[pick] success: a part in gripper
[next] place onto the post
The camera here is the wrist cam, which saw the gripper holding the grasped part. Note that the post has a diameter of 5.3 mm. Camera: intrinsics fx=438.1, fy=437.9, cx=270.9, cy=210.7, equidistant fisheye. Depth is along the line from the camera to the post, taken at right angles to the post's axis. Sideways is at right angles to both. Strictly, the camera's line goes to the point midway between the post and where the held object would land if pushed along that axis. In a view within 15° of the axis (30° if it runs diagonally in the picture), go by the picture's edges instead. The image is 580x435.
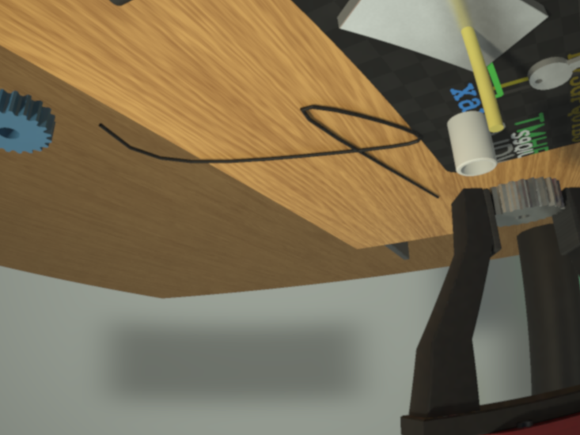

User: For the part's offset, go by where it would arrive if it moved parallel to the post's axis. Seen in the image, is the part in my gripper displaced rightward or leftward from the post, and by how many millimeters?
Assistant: Rightward, 2.2 mm
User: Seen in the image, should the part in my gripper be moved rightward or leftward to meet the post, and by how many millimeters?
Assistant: Leftward, 2.2 mm
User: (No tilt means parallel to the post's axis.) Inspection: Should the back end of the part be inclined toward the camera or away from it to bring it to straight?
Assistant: The back end should be inclined 5° toward the camera.
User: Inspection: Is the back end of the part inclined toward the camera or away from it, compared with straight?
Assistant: The back end is inclined 5° away from the camera.
